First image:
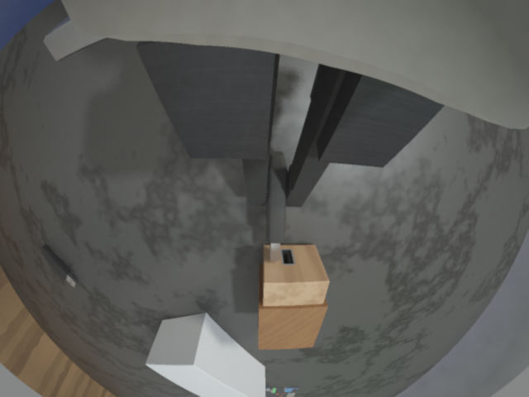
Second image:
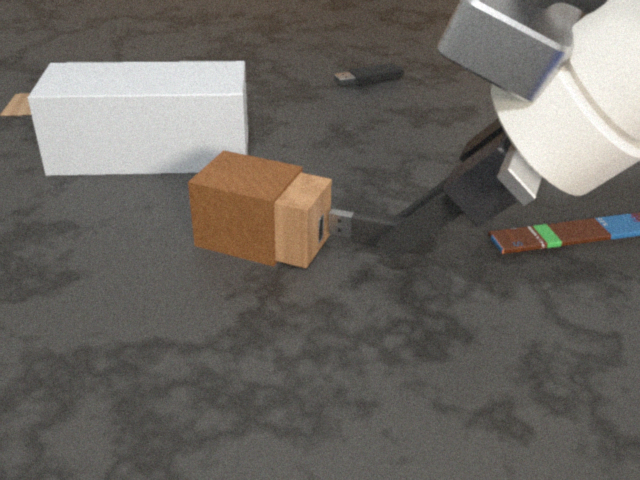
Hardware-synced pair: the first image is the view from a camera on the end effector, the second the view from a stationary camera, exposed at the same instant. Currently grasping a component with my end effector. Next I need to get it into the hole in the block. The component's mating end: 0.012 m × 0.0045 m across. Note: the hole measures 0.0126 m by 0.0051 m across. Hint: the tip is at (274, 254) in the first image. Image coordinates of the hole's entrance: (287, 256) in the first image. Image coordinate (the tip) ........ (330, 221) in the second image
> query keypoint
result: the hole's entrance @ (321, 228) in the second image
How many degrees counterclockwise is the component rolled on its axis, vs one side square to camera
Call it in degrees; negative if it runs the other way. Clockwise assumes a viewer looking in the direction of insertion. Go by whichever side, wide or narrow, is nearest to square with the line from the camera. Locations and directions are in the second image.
34
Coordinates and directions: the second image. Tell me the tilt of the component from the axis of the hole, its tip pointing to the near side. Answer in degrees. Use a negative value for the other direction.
0
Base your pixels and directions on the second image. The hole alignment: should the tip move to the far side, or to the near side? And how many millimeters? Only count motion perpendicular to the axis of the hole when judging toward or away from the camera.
near side, 5.4 mm
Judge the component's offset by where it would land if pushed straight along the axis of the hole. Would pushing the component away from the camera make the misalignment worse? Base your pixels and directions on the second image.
Yes
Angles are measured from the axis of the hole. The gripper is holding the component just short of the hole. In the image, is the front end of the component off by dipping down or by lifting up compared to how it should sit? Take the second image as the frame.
down
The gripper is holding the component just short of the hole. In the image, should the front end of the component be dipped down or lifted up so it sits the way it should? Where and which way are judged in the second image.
up
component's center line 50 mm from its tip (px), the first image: (276, 156)
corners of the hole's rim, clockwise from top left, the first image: (281, 249), (290, 249), (293, 263), (283, 263)
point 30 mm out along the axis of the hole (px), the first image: (292, 203)
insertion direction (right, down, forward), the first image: [-0.03, 0.94, 0.35]
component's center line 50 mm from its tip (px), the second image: (432, 240)
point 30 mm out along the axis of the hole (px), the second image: (381, 243)
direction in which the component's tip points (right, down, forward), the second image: [-0.94, -0.18, 0.30]
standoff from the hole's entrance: 1.8 mm
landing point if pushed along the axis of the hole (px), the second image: (326, 220)
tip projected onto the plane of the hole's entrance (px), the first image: (274, 257)
